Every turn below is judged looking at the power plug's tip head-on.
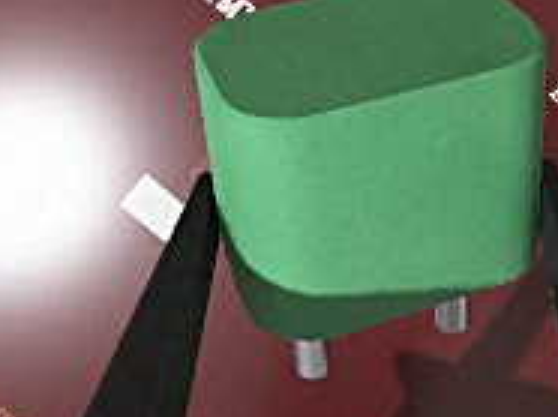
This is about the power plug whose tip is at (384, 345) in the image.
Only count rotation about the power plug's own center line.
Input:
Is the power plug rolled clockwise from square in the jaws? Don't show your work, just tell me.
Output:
yes
